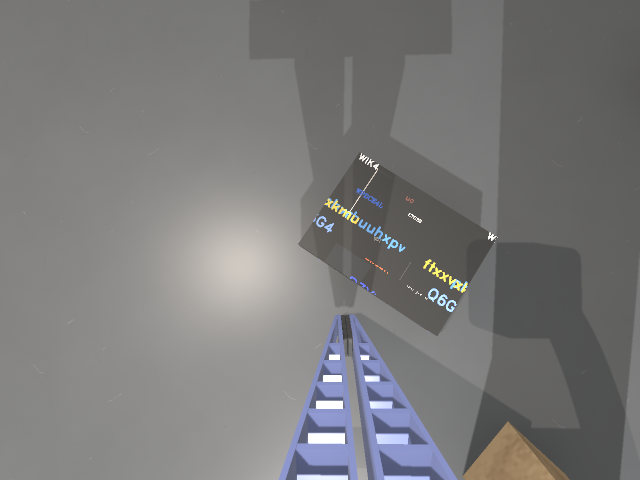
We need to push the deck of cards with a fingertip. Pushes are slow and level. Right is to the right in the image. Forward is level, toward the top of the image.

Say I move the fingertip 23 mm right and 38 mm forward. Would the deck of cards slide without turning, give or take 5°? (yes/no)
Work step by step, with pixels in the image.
The push goes from [344, 323] to [381, 259].
In the image, it goes mostly up.
The center of mass is at [393, 242].
The push's line passes through the center of mass.
Pushing up, through the center of mass, slides it with almost no turn.
Answer: yes
